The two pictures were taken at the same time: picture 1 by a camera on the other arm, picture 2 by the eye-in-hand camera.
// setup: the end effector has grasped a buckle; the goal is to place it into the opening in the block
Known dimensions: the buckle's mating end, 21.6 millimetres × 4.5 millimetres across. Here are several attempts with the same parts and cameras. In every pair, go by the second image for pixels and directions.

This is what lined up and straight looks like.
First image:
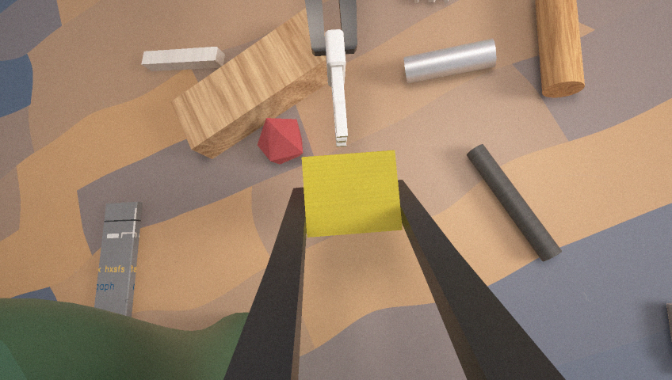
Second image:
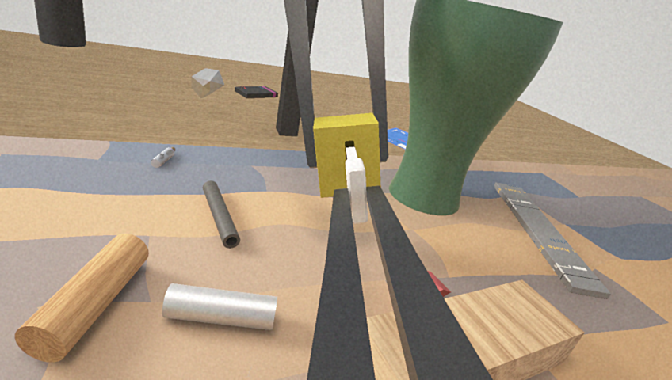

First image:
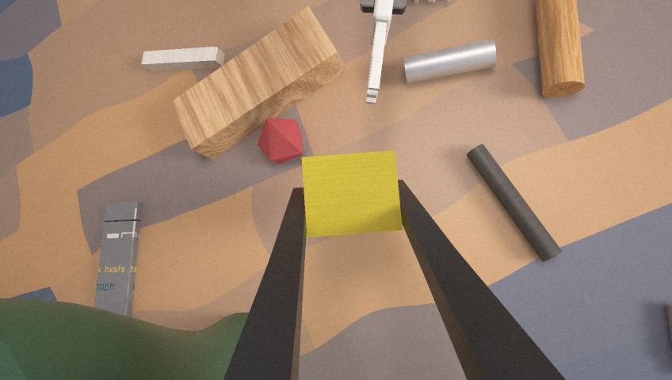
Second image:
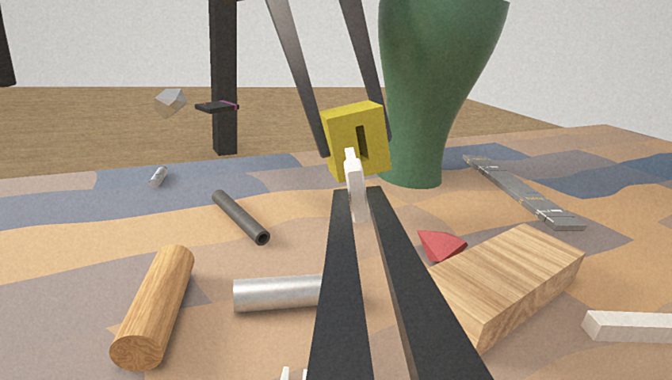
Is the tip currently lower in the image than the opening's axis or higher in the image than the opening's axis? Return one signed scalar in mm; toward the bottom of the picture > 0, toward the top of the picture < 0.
4.7
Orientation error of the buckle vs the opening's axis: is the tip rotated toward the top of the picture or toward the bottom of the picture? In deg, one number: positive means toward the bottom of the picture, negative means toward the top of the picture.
-2.1
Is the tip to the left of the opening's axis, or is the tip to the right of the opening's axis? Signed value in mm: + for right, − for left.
-14.0
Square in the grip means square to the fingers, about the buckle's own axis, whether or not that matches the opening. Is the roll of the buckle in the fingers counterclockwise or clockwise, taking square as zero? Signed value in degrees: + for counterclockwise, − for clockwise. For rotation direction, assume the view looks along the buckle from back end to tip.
4.6
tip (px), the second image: (351, 165)

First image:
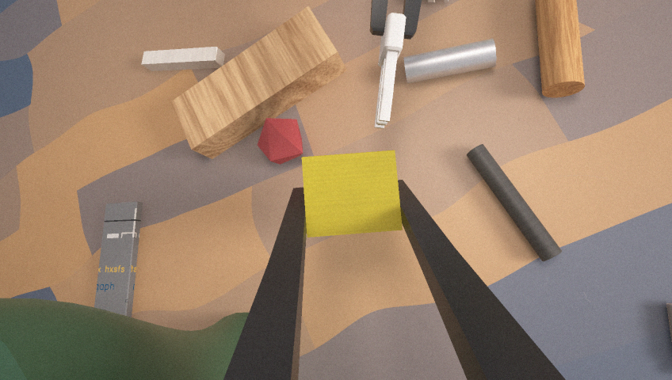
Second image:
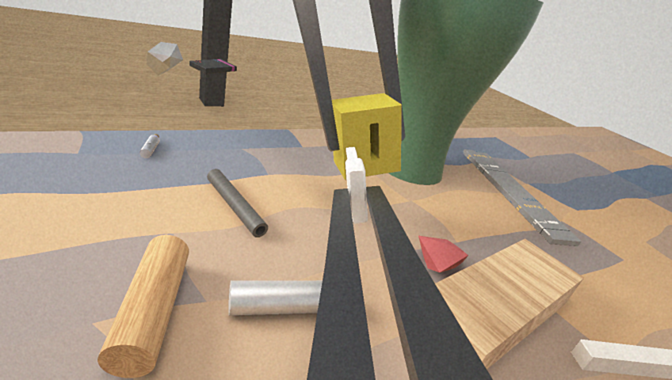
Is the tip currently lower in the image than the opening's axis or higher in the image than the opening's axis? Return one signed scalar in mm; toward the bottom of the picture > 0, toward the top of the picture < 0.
5.9
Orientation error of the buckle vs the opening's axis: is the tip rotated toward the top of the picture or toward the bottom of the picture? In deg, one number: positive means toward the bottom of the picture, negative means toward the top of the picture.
5.0
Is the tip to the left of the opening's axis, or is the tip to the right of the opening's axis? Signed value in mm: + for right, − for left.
-17.7
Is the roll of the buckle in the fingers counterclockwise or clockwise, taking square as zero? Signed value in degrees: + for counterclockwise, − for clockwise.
0.0
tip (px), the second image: (351, 165)

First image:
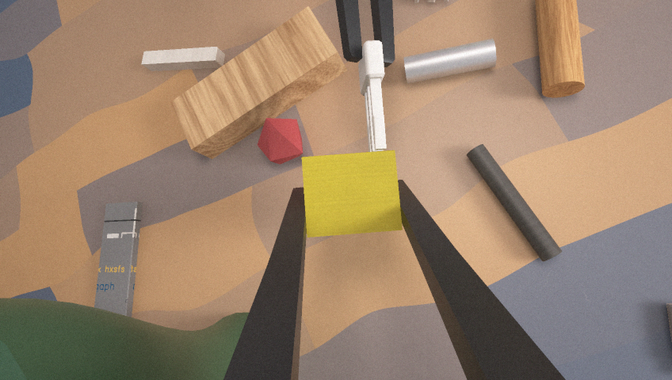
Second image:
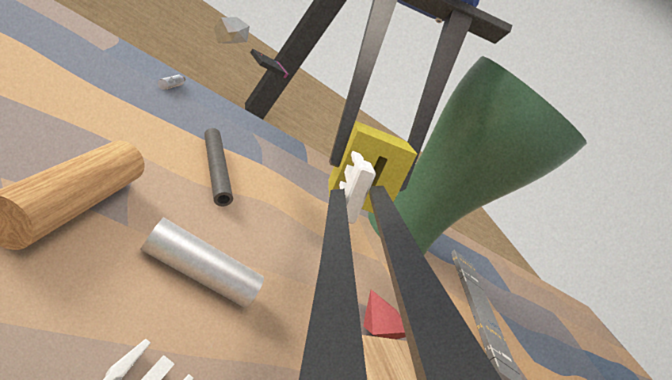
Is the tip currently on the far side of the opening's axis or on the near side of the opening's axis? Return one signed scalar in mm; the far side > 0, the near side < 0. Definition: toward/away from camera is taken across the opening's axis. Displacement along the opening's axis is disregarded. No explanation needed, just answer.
-8.7
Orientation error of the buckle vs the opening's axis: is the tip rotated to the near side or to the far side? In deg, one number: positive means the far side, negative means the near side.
1.7
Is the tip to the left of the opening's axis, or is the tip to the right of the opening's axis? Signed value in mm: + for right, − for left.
-11.9
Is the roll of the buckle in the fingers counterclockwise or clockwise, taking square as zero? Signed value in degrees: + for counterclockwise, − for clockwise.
-25.1
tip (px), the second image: (349, 169)
